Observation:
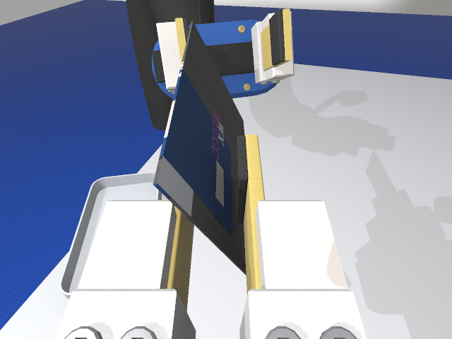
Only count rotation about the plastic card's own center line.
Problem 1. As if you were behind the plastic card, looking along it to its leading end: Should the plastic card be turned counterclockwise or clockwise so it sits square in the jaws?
Clockwise

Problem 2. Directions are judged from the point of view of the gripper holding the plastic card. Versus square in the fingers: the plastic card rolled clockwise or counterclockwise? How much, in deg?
Counterclockwise, 25°

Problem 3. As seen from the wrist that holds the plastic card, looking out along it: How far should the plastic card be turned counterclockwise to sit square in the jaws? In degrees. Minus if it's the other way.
-25

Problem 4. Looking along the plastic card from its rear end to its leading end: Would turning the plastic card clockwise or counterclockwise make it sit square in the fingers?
Clockwise
